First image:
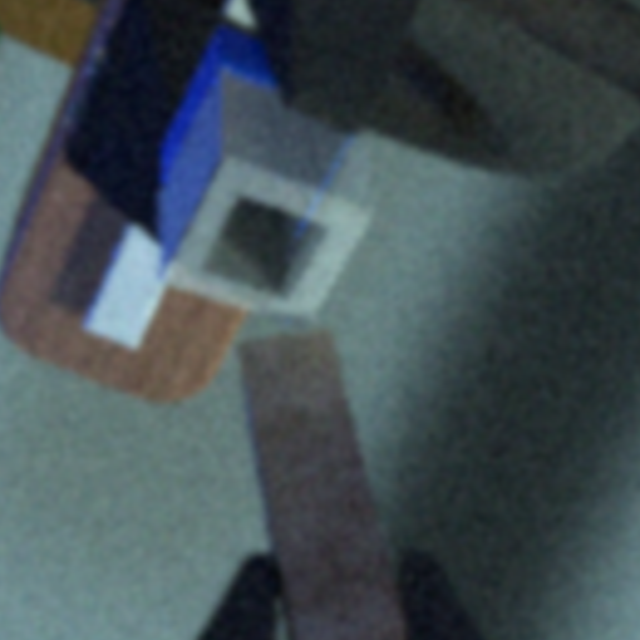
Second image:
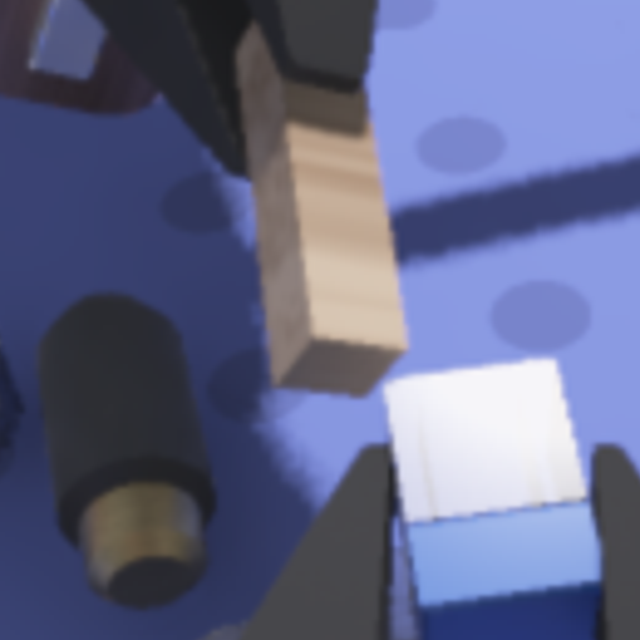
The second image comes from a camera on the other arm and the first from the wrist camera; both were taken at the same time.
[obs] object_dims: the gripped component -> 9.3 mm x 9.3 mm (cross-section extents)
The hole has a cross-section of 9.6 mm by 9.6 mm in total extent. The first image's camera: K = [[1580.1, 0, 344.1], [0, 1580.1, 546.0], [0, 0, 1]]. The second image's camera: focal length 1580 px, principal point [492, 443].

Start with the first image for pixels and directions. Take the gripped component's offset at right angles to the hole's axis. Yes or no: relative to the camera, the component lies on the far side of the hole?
Yes
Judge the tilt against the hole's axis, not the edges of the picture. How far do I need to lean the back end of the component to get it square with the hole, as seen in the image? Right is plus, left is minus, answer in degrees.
-6°
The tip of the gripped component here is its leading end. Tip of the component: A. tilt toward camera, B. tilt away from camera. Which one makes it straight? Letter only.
B
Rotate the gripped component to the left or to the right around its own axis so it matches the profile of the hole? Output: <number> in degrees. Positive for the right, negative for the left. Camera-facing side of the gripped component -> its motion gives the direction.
27
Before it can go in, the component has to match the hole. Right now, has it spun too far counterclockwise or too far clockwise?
counterclockwise
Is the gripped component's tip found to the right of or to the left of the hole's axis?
right
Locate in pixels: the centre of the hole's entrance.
[264, 248]
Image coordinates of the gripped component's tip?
[286, 368]
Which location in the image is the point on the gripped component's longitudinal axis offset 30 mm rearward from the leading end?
[335, 598]
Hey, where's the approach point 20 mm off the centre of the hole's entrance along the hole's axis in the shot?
[270, 387]
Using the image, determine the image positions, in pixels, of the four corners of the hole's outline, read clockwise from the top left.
[238, 193], [331, 227], [289, 300], [199, 269]
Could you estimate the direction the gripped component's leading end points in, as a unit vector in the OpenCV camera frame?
[-0.17, -0.76, 0.63]
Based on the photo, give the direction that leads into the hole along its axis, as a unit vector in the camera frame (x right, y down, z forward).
[-0.06, -0.73, 0.68]
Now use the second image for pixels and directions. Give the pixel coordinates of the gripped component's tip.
[340, 369]
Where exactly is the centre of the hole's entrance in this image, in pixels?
[468, 416]
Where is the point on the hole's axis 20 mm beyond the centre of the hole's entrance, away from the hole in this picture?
[436, 257]
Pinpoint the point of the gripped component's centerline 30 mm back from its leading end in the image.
[305, 108]
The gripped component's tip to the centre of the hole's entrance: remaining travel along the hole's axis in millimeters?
1.8 mm
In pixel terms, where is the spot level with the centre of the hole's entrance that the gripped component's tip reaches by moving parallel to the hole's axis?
[342, 384]
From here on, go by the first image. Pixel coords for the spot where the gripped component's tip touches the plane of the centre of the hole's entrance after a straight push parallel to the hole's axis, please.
[286, 357]
